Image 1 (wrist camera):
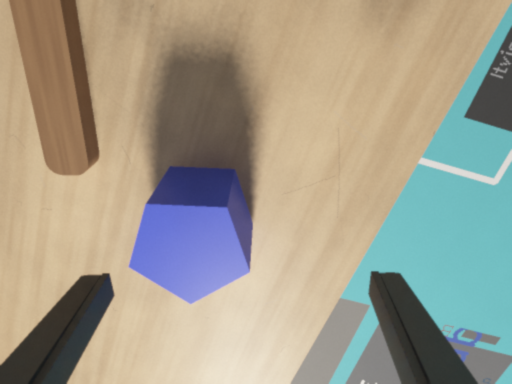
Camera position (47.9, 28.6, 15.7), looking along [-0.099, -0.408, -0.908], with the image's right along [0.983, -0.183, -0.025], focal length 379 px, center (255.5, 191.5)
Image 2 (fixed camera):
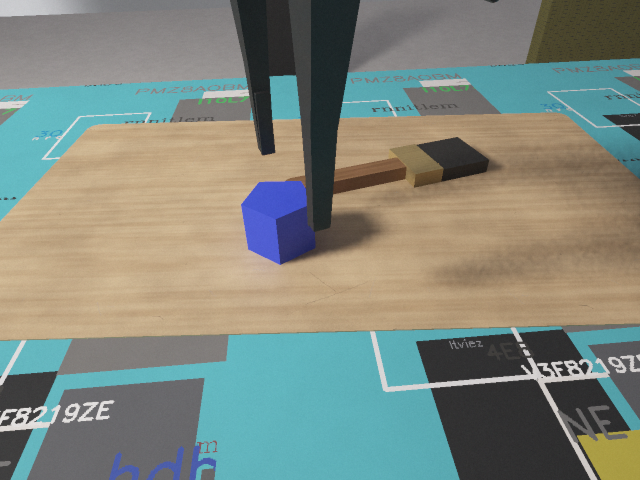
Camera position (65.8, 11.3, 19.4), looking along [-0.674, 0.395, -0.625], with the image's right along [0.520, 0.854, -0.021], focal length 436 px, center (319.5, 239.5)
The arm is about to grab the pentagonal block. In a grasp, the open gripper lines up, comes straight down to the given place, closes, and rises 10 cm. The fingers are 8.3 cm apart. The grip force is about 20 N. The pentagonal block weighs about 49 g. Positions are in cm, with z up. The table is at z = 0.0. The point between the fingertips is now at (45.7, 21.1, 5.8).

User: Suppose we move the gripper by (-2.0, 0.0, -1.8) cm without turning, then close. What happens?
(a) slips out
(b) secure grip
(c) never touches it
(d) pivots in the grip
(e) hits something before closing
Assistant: c
